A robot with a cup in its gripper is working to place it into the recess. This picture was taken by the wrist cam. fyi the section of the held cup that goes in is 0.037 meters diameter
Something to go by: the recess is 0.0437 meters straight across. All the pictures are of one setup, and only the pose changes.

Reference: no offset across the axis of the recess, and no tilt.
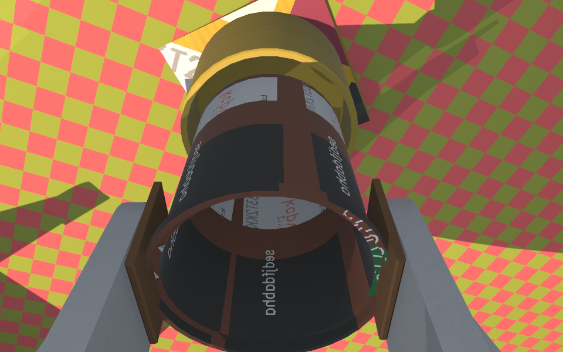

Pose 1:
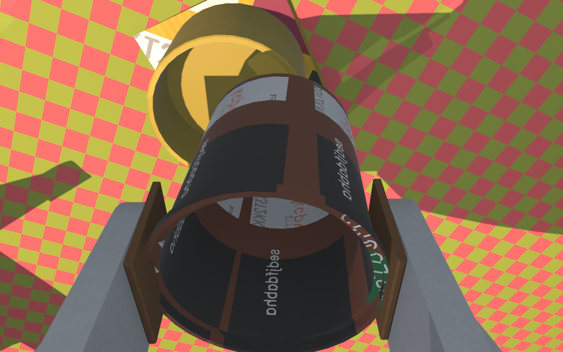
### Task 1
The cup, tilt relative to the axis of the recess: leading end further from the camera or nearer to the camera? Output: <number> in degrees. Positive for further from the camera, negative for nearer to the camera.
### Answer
-1

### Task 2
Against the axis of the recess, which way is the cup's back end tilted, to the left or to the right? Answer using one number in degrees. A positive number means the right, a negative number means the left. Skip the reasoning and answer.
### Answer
-2

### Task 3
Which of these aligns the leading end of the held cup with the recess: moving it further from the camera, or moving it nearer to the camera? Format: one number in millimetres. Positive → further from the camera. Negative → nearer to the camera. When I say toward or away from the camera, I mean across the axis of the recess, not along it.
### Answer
3.5

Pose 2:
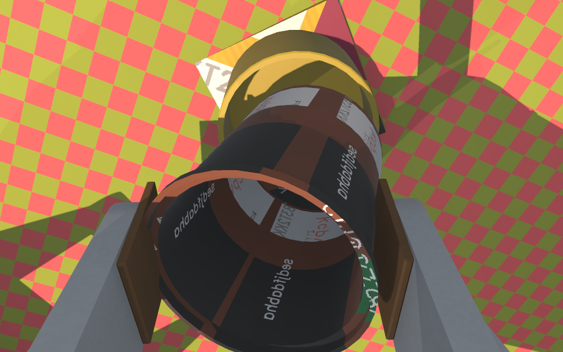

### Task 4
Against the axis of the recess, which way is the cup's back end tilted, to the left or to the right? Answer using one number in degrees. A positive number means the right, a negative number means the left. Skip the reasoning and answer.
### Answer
-16

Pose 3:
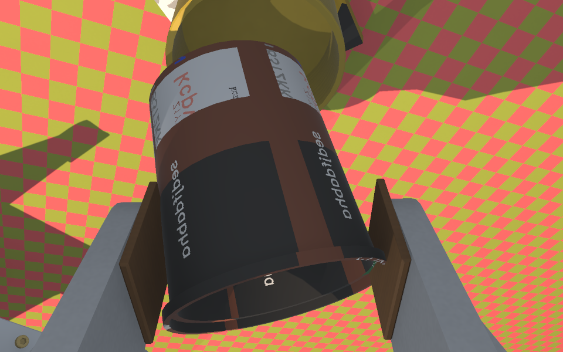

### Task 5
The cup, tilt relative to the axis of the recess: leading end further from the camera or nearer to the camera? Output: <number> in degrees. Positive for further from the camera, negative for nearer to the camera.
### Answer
-14

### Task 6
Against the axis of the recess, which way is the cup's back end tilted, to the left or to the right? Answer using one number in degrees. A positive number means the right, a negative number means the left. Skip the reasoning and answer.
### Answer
14

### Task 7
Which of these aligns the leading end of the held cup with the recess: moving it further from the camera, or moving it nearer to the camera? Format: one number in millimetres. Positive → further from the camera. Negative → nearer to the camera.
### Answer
0.9

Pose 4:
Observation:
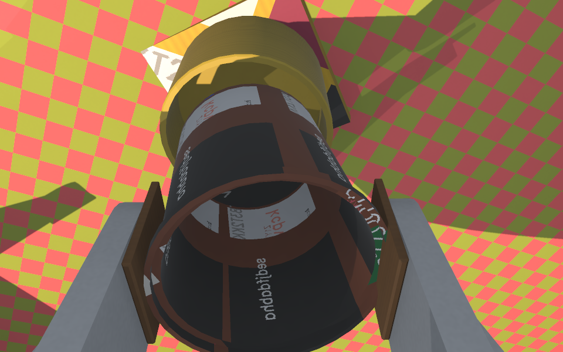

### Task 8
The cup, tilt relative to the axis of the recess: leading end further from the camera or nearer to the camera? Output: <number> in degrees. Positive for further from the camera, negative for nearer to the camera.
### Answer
7

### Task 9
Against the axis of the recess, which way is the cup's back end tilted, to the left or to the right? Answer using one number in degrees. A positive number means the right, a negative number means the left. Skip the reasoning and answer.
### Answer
6

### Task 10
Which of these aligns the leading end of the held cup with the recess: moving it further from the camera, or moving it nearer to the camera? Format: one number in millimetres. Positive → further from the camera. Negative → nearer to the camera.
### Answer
-0.8

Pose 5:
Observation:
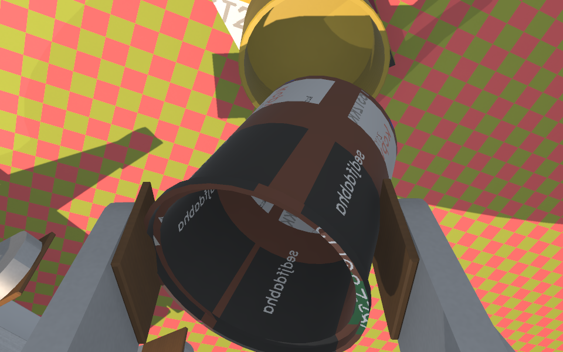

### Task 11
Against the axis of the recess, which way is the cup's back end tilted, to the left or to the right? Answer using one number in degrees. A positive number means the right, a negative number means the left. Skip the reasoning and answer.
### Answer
-21

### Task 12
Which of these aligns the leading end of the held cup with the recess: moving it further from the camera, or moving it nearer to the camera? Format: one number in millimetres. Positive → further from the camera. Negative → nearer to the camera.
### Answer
-6.7

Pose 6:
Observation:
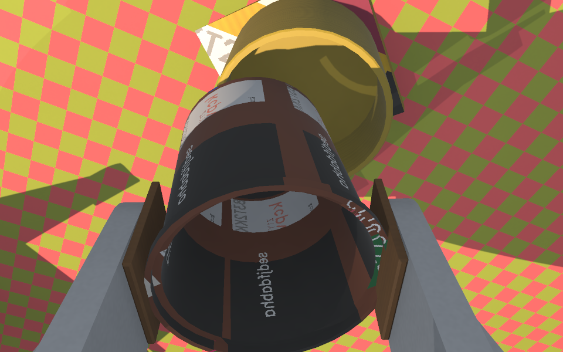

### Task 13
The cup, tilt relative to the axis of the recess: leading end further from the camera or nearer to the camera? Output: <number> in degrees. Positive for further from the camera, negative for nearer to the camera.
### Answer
2

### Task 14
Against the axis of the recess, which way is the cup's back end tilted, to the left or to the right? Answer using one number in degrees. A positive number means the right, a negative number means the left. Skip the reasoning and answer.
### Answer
10

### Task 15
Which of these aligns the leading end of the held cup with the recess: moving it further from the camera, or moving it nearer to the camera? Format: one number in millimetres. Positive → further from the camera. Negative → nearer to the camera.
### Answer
-6.6

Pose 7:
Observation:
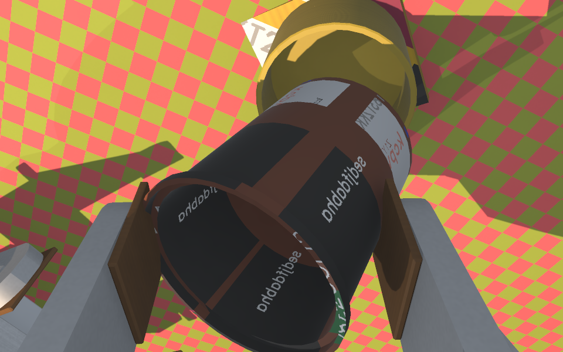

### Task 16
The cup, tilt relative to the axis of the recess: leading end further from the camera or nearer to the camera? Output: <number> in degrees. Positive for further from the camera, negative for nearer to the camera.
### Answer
0

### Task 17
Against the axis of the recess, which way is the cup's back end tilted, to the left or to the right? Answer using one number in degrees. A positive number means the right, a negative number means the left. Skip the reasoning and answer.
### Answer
-21

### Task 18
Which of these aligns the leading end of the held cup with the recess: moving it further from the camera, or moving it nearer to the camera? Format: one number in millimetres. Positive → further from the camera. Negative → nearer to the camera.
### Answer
-0.3
